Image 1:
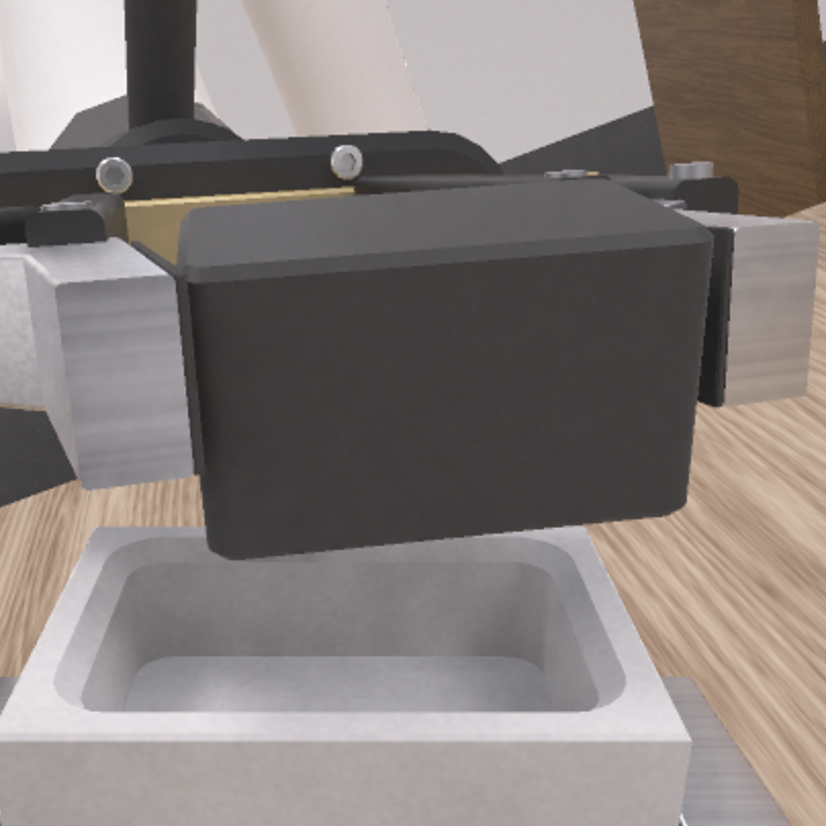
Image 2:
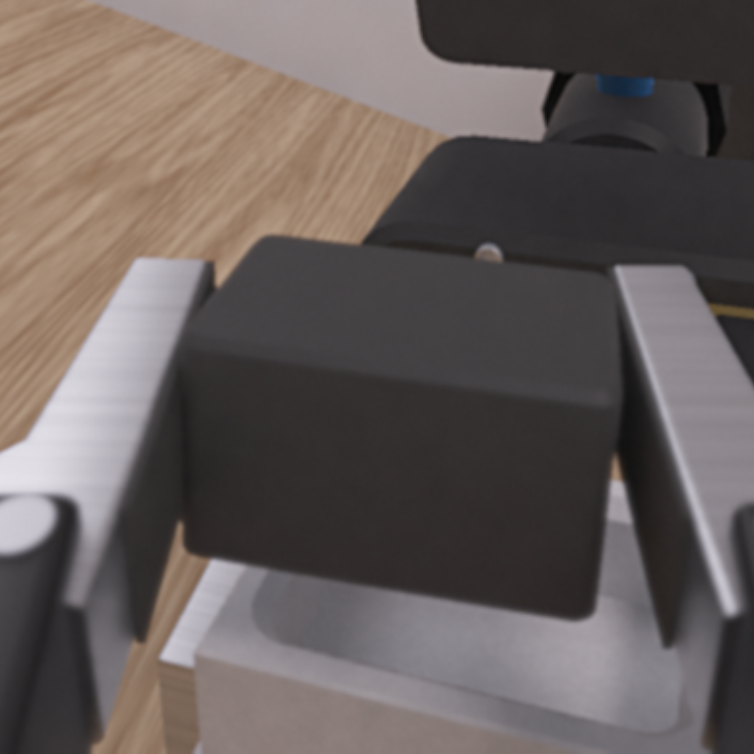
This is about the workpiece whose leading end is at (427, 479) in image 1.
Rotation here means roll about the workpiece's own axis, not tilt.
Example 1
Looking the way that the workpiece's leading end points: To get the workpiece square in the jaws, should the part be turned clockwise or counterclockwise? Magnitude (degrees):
Counterclockwise, 9 deg
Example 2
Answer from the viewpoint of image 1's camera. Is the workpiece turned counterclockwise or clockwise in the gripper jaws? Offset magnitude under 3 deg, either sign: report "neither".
Clockwise
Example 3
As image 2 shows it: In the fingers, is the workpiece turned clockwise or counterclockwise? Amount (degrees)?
Clockwise, 9 deg
